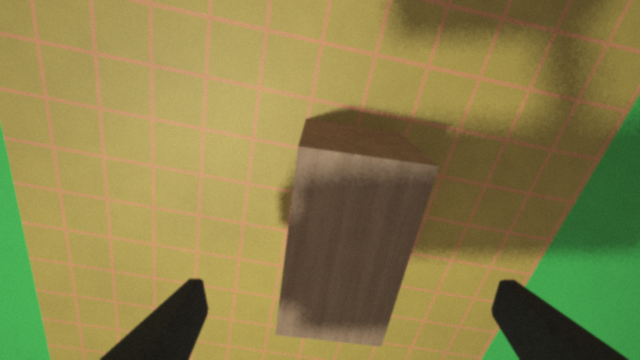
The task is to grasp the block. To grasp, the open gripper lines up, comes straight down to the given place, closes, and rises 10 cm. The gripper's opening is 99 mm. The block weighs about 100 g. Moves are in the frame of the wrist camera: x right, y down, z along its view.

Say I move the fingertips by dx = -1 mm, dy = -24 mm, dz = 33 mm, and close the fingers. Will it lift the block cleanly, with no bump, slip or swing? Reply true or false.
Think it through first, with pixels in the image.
Open fingertips: (231, 213) and (447, 213)
Their height above the table: 17 mm
Way in: clear.
The fingers overlap it by 31 mm from their tips.
Width at the pads: 47 mm
Once gripped, the pads press on it about 10° from head-on.
Weight: about 100 g
Center of mass: (341, 226), 3 mm horizontally from the middle of where it's gripped
The pads can hold that.
Answer: true

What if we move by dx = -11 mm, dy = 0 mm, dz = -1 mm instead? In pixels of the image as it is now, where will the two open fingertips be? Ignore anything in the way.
(173, 294) and (464, 295)

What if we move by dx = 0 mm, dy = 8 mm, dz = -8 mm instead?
(195, 328) and (510, 330)
